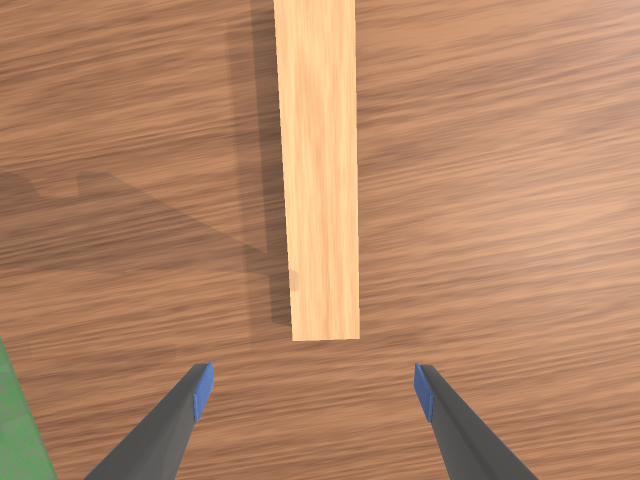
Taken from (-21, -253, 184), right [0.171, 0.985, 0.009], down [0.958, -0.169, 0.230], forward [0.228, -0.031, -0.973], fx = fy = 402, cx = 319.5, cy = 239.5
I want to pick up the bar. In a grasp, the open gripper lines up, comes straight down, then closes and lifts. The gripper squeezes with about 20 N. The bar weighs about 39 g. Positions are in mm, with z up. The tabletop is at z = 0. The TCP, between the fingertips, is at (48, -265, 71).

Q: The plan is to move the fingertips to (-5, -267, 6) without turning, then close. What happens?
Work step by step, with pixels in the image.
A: Open fingertips: (218, 185) and (361, 186)
Their height above the table: 6 mm
Way in: clear.
The fingers overlap it by 9 mm from their tips.
Width at the pads: 30 mm
Once gripped, the pads press on it head-on.
Weight: about 39 g
Center of mass: (320, 182), 2 mm horizontally from the middle of where it's gripped
The pads can hold that.
Answer: It's held firmly, and lifts cleanly.

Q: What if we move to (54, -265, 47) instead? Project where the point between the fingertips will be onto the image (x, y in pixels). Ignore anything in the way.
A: (317, 351)

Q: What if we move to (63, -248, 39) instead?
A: (363, 356)
